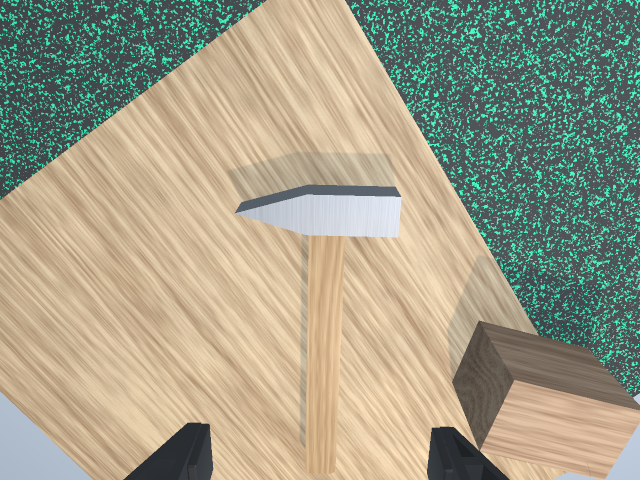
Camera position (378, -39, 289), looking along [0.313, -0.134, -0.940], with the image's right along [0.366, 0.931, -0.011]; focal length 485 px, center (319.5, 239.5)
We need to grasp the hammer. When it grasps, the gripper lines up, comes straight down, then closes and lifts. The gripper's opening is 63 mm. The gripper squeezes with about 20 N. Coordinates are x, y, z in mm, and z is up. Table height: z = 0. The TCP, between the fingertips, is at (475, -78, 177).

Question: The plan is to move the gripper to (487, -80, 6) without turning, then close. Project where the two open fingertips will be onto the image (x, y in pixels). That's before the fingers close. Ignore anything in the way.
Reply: (278, 260) and (377, 261)

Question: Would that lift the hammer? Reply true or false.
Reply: true

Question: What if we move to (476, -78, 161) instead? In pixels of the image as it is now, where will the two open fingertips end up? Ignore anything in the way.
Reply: (224, 412) and (420, 415)

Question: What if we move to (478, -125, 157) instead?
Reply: (107, 447) and (290, 450)
